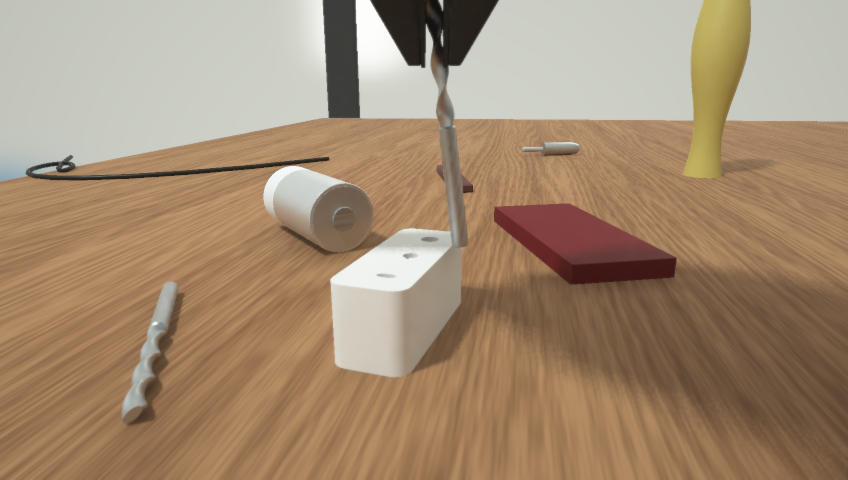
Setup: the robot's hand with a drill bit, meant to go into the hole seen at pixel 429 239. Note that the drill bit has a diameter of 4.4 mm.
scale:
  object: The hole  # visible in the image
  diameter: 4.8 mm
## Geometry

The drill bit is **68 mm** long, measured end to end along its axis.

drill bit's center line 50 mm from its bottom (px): (437, 42)
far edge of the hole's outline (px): (430, 236)
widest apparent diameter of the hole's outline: 18 px
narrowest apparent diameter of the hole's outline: 5 px
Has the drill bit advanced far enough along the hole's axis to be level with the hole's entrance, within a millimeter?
yes
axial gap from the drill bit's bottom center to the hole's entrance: 0.0004 m
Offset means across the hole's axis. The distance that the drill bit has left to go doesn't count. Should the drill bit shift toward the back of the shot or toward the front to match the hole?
Toward the back
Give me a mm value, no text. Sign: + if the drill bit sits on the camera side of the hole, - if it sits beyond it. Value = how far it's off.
6.8
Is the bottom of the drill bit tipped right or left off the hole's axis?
right
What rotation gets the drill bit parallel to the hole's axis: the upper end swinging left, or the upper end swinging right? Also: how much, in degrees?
right, 7 degrees
